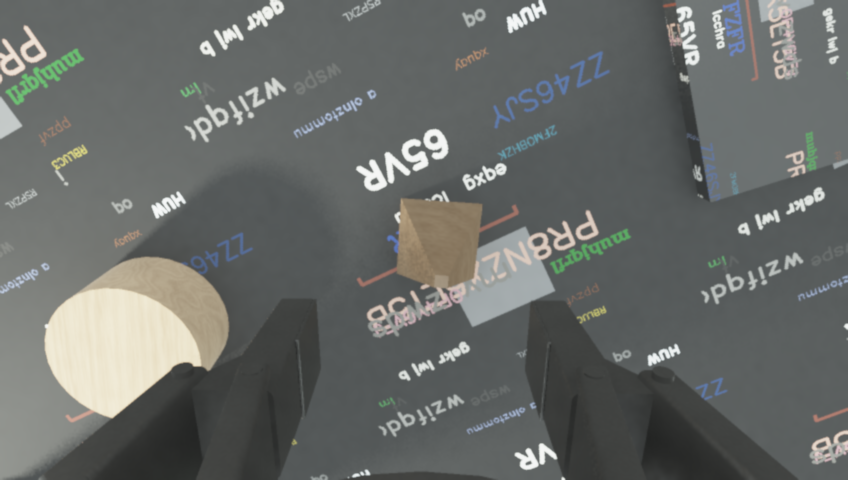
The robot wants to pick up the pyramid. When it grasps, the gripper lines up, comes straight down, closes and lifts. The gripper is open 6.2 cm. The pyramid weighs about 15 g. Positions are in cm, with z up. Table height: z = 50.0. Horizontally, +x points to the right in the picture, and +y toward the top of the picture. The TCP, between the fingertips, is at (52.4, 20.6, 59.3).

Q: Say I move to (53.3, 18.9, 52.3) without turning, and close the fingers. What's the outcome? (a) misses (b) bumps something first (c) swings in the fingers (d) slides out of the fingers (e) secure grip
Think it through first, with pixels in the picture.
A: Open fingertips: (372, 287) and (516, 289)
Their height above the table: 2.3 cm
Way in: clear.
The fingers overlap it by 2.4 cm from their tips.
Width at the pads: 2.0 cm
Once gripped, the pads press on it about 20° from head-on.
Weight: about 15 g
Center of mass: (439, 250), 0.6 cm horizontally from the middle of where it's gripped
The pads can hold that.
Answer: e

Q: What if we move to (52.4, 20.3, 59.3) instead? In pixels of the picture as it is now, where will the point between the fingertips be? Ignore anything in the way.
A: (423, 344)

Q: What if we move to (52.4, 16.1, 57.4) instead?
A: (423, 419)
